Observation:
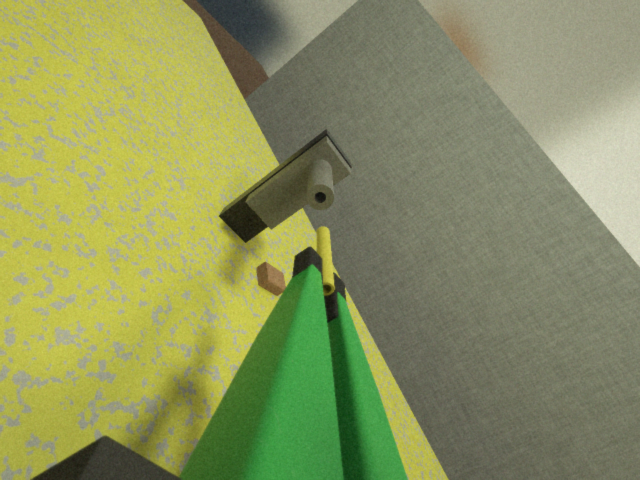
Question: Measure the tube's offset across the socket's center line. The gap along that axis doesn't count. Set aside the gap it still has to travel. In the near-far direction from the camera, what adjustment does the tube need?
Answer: Move it nearer the camera.
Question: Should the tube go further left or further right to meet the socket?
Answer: left
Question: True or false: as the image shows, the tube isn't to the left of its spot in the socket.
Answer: True
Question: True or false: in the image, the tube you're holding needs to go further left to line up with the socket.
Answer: True
